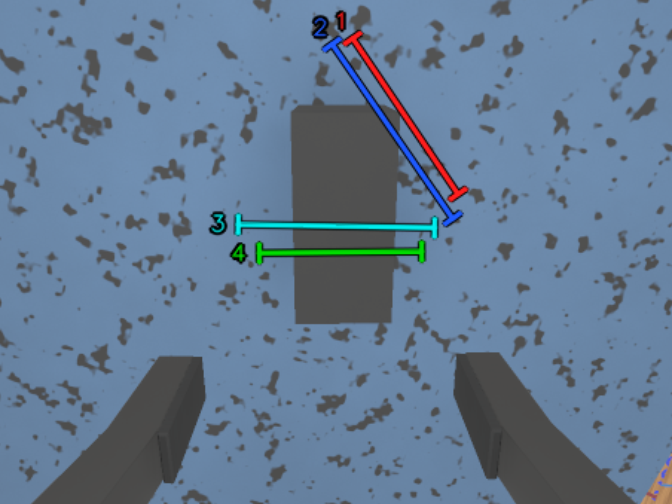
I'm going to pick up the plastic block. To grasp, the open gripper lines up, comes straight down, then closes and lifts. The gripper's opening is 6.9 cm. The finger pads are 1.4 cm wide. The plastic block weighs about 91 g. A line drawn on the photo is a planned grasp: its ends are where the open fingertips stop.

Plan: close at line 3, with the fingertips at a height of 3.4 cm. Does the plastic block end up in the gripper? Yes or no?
Yes
